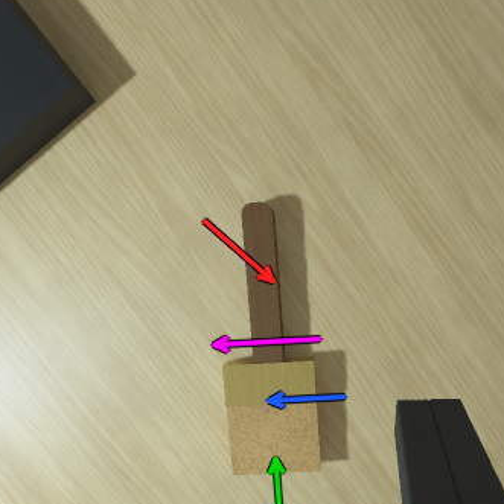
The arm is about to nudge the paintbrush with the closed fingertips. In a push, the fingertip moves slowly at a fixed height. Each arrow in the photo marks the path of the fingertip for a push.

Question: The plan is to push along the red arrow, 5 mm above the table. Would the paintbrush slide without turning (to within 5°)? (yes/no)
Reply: no
